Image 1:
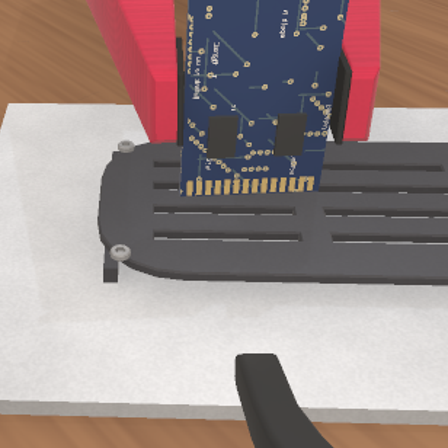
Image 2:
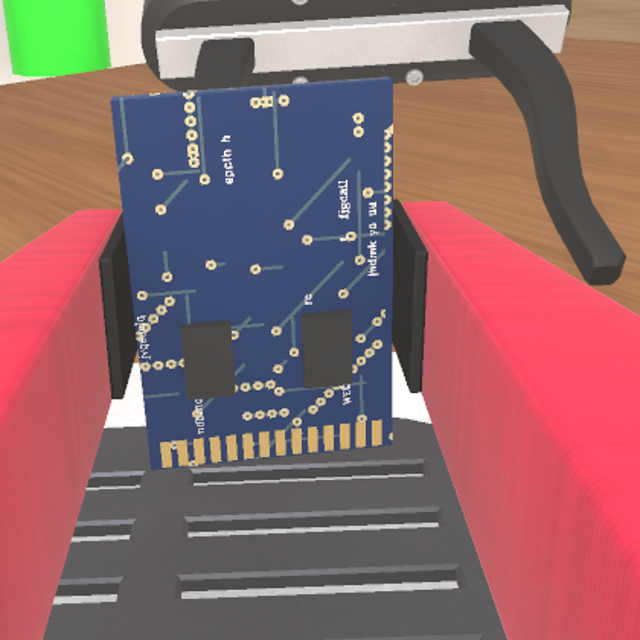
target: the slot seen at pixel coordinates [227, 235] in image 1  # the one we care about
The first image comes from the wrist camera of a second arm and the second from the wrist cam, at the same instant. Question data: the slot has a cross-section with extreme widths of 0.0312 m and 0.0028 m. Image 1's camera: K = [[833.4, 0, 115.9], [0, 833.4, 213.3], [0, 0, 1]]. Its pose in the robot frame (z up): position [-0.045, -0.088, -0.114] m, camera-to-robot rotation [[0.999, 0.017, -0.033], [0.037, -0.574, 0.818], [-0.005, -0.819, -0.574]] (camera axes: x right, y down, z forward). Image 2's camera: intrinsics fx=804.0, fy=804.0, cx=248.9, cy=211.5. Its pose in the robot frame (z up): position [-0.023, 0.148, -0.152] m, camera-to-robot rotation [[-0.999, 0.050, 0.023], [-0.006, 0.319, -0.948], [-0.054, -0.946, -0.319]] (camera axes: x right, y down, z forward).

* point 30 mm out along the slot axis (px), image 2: (300, 265)
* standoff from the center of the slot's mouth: 7.2 mm
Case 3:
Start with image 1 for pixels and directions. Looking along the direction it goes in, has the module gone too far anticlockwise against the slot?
Yes
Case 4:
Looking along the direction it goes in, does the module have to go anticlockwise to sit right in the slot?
No
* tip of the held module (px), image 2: (272, 455)
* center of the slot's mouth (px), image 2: (307, 472)
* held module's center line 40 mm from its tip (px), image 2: (255, 141)
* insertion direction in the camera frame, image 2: [0.05, 0.95, 0.32]
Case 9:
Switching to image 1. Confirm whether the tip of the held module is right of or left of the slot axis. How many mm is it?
right, 3.7 mm
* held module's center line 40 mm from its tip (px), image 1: (267, 15)
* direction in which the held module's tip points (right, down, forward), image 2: [0.05, 0.95, 0.32]
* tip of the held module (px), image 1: (248, 192)
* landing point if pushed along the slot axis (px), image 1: (245, 219)
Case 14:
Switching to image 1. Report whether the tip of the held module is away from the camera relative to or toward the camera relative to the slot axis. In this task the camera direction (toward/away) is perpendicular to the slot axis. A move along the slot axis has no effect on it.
away
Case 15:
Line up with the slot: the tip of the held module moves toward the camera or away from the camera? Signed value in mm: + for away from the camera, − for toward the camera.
-6.5
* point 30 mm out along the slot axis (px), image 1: (238, 111)
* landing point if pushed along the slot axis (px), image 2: (275, 502)
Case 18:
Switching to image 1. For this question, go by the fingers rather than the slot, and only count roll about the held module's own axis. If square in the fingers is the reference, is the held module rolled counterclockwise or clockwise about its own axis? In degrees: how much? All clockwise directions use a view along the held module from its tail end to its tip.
counterclockwise, 6°
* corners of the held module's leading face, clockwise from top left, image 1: (179, 193), (316, 187), (318, 191), (180, 197)
